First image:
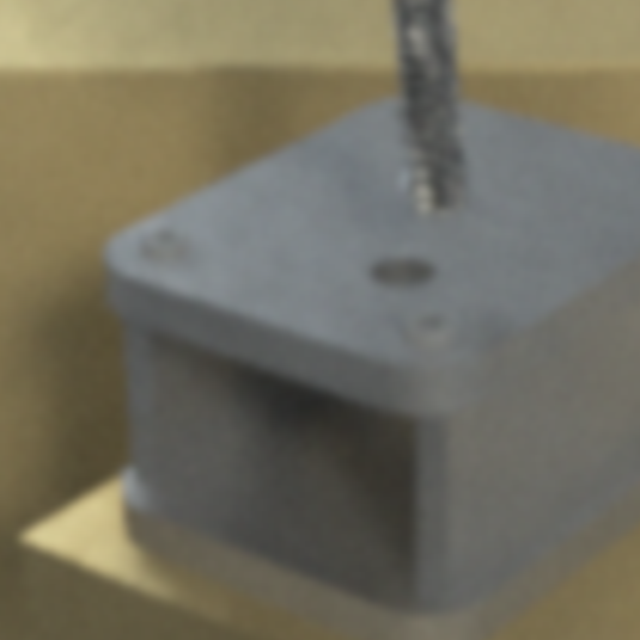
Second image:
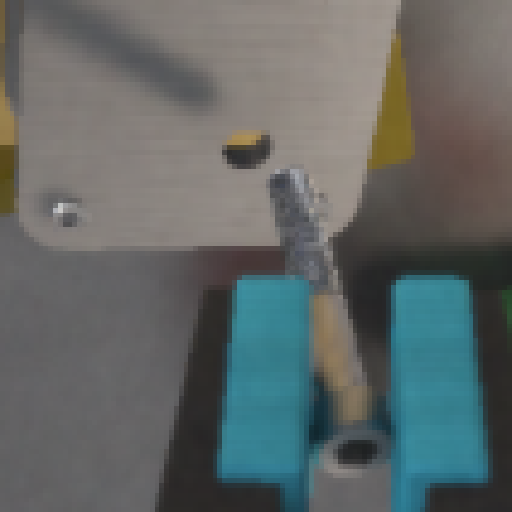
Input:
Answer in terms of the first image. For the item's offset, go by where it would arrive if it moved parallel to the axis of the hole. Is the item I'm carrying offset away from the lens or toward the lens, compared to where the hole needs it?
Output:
It's offset toward the lens.
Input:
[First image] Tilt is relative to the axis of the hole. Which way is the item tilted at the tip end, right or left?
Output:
Right
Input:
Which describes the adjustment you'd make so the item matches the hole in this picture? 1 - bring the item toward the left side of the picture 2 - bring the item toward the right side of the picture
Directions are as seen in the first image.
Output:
1
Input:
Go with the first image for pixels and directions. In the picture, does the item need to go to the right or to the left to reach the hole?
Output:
It needs to go to the left.
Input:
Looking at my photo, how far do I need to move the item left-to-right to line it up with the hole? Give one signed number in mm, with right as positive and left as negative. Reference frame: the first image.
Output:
-2.9 mm
